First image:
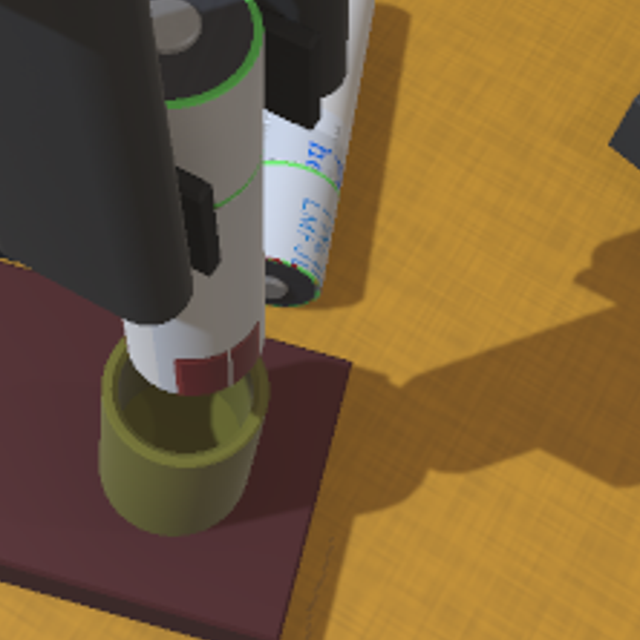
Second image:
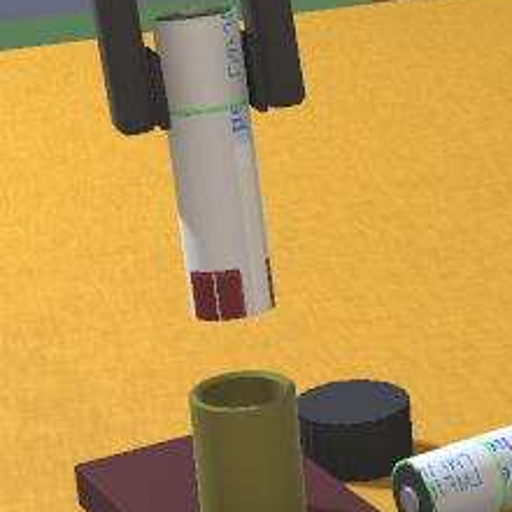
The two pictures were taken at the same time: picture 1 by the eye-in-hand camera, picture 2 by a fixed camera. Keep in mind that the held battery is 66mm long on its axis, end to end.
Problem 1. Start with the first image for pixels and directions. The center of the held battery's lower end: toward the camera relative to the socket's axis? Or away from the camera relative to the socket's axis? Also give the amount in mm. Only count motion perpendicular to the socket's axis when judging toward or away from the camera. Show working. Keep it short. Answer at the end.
The first image: bottom at [195, 333], socket at [186, 386]
The second image: bottom at [234, 311], socket at [241, 389]
Let g be the gap along the axis, d the offset away from the first image's camera, and s the offset to the right in the first image
s ≈ 0.1 mm
In the first image it looks 7.1 mm out along the axis: 0.39 g + 0.92 d = 7.1
In the second image it looks 17.2 mm out along the axis: 0.93 g + 0.19 d - 0.32 s = 17.2
Solving: g = 18.6 mm, d = -0.2 mm
Answer: toward, 0.2 mm

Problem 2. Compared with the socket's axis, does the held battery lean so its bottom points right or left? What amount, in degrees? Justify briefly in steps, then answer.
Bottom at [195, 333]
50 mm back along its center line: [175, 118]
If it were straight, that would be at [226, 134]
The difference has a component of 53.1 px left
At about 9.66 px/mm, that's 53.1 / 9.66 = 5.5 mm
Its tail end leans asin(5.5 / 50) = 6° that way, so its bottom points right
Answer: right, 6°

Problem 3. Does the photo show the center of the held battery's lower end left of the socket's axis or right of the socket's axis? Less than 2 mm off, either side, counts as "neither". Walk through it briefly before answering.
Bottom at [195, 333], socket at [186, 386]
Gap along the axis ≈ 18.5 mm
Pushed straight in, it lands at [187, 387]
Its miss has a component of 0.6 px right
Scale that way ≈ 7.05 px/mm
Offset = 0.6 / 7.05 = 0.1 mm
Answer: neither

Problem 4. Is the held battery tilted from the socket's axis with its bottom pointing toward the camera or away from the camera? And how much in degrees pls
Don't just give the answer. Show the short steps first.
If it were straight, the held battery would be seen about 25° from end-on
It's seen about 27° from end-on
Its tail end leans 27 - 25 = 2° away from the camera, so its bottom points toward the camera
Answer: toward, 2°
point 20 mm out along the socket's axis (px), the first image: [195, 328]
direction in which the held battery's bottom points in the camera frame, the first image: [-0.03, 0.53, 0.85]
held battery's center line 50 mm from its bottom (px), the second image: [203, 83]
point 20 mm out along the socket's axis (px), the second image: [233, 304]
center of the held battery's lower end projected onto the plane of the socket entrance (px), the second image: [241, 389]

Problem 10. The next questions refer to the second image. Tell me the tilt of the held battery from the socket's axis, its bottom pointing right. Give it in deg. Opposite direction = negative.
2
